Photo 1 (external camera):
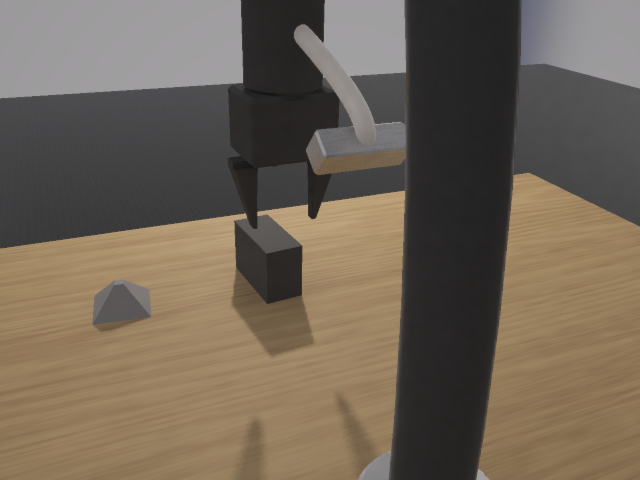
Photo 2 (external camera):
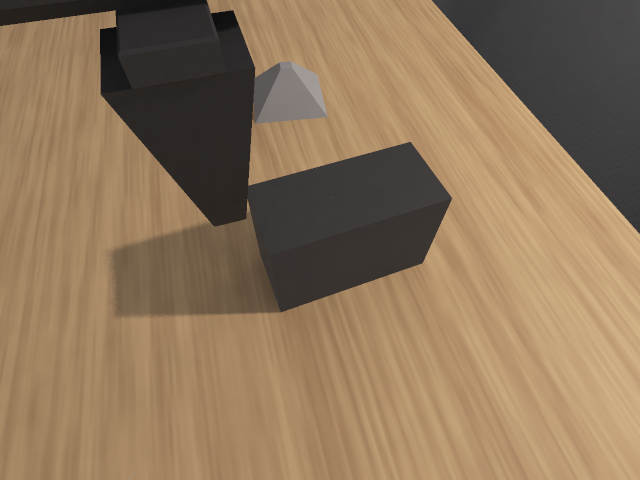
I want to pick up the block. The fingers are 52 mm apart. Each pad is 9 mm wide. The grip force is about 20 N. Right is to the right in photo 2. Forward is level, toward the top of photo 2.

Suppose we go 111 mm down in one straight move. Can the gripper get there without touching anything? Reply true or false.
false
